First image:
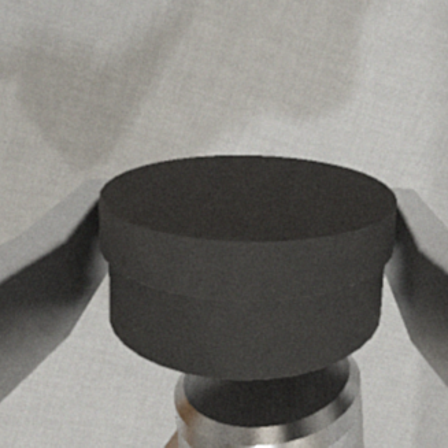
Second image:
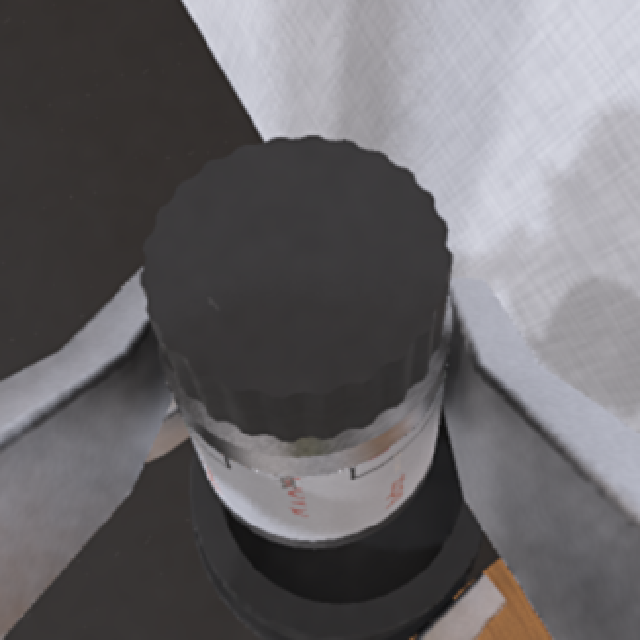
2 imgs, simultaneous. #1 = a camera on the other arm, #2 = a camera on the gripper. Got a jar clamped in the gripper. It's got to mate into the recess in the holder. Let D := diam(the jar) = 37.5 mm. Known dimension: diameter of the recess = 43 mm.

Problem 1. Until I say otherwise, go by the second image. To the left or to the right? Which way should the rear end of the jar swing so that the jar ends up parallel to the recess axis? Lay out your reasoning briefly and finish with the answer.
Leading end at (320, 430)
50 mm back along its center line: (299, 264)
If it were straight, that would be at (321, 300)
The difference has a component of 23.8 px to the left
At about 8.68 px/mm, that's 23.8 / 8.68 = 2.7 mm
Its rear end leans asin(2.7 / 50) = 3° that way, so its leading end points to the right
Final answer: Right
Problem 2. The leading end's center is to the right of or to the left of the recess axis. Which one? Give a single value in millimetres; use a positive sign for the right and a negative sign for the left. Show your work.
Leading end at (320, 430), recess at (343, 467)
Gap along the axis ≈ 13.7 mm
Pushed straight in, it lands at (320, 453)
Its miss has a component of 22.9 px to the left
Scale that way ≈ 5.71 px/mm
Offset = 22.9 / 5.71 = 4.0 mm
Final answer: -4.0
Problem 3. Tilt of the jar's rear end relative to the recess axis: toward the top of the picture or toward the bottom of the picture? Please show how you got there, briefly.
Leading end at (320, 430)
50 mm back along its center line: (299, 264)
If it were straight, that would be at (321, 300)
The difference has a component of 36.6 px toward the top of the picture
At about 7.85 px/mm, that's 36.6 / 7.85 = 4.7 mm
Its rear end leans asin(4.7 / 50) = 5° that way, so its leading end points toward the bottom of the picture
Final answer: Up
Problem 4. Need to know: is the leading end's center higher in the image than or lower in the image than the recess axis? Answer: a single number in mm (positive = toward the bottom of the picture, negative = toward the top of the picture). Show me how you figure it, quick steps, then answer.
Leading end at (320, 430), recess at (343, 467)
Gap along the axis ≈ 13.7 mm
Pushed straight in, it lands at (320, 453)
Its miss has a component of 13.5 px toward the top of the picture
Scale that way ≈ 5.83 px/mm
Offset = 13.5 / 5.83 = 2.3 mm
Final answer: -2.3
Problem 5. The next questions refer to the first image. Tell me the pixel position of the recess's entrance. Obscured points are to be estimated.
(248, 302)
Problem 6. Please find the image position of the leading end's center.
(267, 370)
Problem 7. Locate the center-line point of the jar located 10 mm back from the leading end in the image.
(270, 414)
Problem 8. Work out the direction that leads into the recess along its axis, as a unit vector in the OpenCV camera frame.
[0.05, -0.99, -0.16]
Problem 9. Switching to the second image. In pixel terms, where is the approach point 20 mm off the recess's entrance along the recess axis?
(346, 433)
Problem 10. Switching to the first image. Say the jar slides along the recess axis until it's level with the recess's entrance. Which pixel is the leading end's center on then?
(269, 306)
